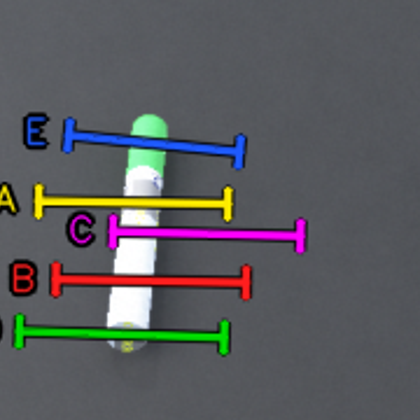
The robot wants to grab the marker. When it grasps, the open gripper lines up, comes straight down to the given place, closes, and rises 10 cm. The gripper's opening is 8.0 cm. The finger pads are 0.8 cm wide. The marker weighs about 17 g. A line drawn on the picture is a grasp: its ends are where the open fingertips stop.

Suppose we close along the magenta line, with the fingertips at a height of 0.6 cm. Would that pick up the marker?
Yes
